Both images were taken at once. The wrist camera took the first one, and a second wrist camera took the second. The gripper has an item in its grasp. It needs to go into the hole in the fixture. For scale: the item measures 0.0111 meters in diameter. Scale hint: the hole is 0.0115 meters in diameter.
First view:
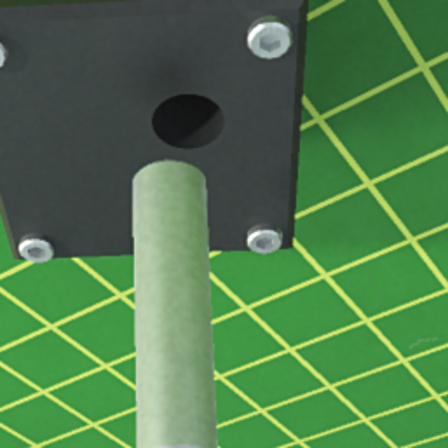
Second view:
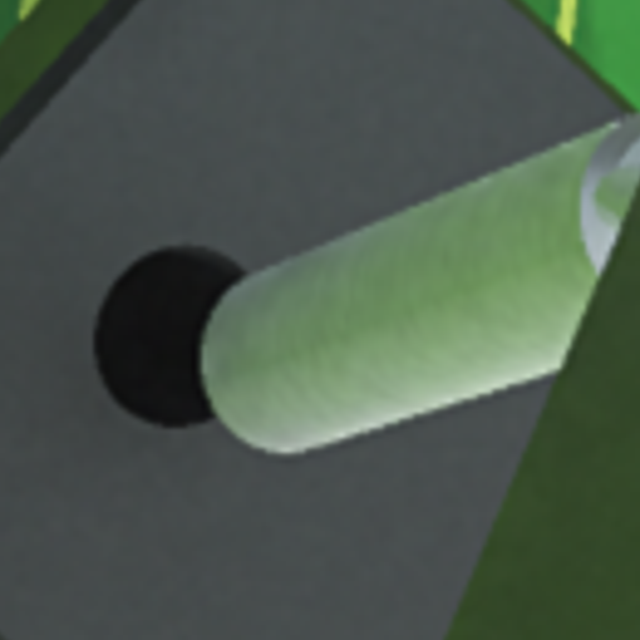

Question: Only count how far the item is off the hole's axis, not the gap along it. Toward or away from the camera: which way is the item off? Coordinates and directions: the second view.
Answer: Away from the camera
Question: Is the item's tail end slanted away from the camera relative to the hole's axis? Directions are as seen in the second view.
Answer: Yes
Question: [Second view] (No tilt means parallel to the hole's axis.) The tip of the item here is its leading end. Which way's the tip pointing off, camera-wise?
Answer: Toward the camera.
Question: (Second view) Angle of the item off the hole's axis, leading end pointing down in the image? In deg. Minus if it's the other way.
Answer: 7.3
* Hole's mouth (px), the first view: (188, 122)
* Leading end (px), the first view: (169, 176)
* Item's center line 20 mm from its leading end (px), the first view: (172, 293)
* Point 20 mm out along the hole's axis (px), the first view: (189, 218)
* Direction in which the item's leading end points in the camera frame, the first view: [-0.03, -0.93, 0.36]
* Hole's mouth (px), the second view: (181, 335)
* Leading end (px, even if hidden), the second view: (278, 362)
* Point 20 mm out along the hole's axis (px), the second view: (292, 324)
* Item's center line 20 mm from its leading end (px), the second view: (434, 304)
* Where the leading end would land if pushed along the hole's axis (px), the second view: (215, 366)
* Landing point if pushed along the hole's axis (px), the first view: (168, 122)
